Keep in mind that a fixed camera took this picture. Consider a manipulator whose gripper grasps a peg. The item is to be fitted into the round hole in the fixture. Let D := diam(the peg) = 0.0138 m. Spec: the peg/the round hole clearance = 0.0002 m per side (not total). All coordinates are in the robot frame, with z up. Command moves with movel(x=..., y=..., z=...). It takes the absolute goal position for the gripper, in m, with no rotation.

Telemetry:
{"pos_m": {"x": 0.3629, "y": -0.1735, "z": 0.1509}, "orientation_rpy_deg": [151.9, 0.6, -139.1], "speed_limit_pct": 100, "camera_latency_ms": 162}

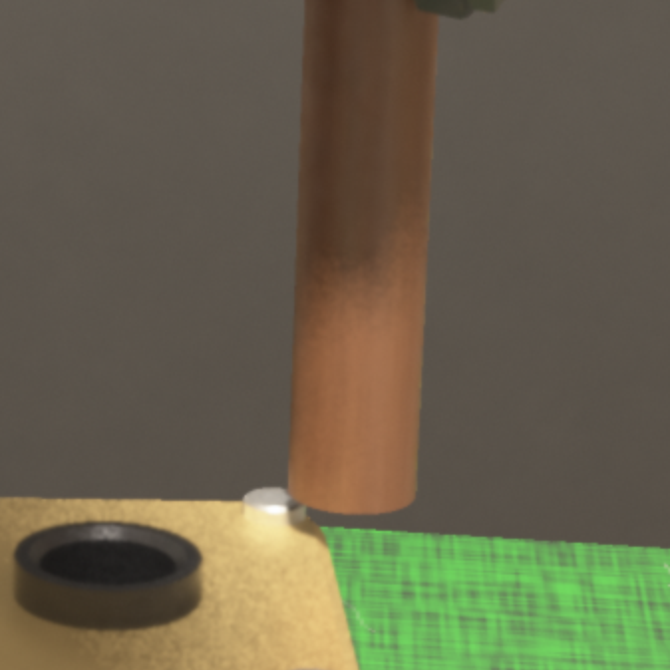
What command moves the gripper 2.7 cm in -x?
movel(x=0.3359, y=-0.1735, z=0.1509)
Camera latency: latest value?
162 ms
